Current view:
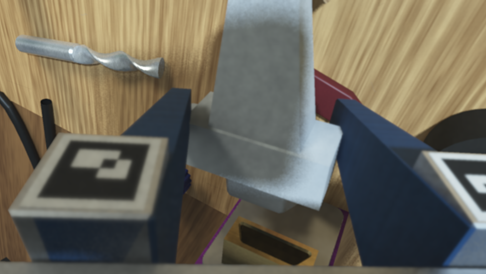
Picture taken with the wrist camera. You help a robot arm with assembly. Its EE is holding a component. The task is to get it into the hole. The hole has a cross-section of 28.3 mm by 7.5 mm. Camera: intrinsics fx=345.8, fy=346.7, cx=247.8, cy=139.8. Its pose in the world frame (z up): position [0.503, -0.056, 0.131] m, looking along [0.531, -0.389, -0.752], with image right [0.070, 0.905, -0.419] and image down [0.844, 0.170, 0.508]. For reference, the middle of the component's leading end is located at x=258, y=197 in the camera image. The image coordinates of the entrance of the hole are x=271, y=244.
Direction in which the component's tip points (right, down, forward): [-0.02, 0.76, 0.64]
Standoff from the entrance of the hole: 20.3 mm
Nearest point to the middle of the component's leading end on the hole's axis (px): x=279, y=207
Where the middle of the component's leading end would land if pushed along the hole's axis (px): x=251, y=234
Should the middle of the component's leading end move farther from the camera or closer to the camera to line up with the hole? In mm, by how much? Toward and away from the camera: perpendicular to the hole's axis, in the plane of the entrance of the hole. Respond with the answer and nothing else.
2.6 mm closer
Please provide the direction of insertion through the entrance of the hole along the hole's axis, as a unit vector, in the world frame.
[0.98, -0.19, 0.00]
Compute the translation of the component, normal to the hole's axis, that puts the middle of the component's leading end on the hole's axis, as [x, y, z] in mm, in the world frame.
[1.6, 8.2, 0.6]
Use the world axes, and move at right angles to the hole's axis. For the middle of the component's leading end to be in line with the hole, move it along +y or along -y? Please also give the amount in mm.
8.2 mm +y
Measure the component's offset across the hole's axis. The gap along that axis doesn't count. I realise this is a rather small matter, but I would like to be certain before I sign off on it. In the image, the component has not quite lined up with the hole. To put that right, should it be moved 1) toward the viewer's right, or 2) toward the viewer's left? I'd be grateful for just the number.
1
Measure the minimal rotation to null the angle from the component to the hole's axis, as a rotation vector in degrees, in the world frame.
[-1, -5, -3]
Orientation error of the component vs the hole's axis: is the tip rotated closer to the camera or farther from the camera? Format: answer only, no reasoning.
Farther
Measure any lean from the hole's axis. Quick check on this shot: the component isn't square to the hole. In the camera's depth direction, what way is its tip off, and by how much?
Away from the camera, 4°
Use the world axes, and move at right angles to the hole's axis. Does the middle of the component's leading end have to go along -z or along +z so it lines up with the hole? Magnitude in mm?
0.6 mm +z
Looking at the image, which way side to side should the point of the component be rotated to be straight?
Left
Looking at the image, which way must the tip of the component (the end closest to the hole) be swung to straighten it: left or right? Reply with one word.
left
